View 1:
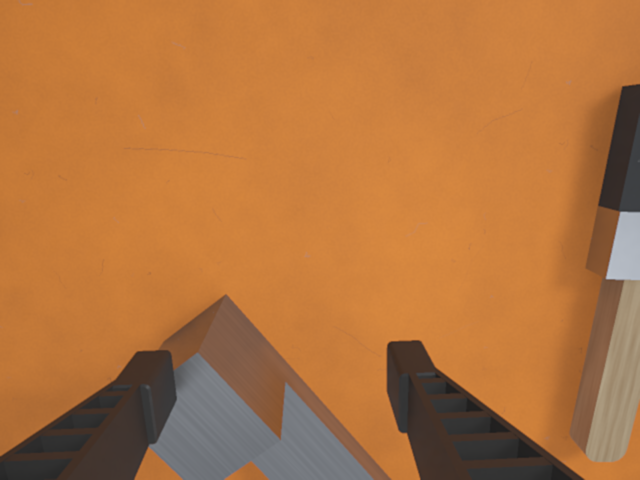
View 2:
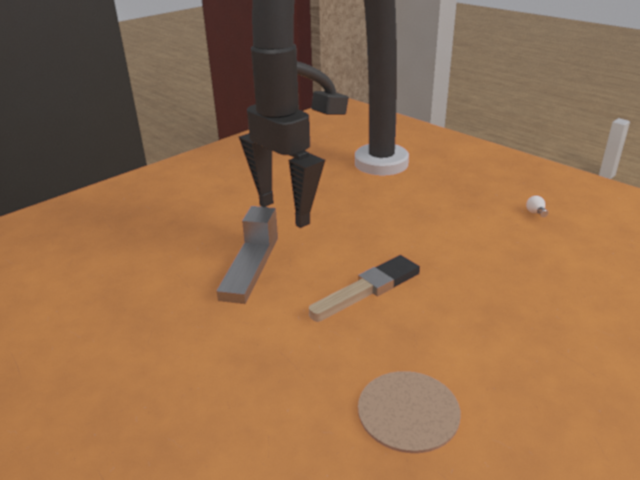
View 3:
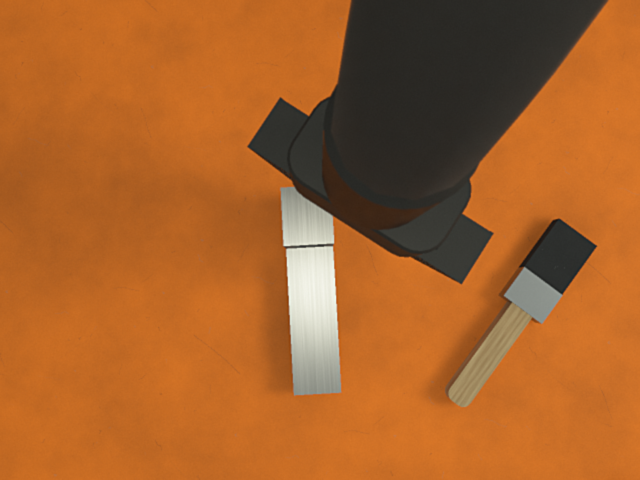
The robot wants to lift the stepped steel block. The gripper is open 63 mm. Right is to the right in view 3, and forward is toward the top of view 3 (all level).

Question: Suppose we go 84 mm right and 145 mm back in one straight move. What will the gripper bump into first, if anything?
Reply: Nothing
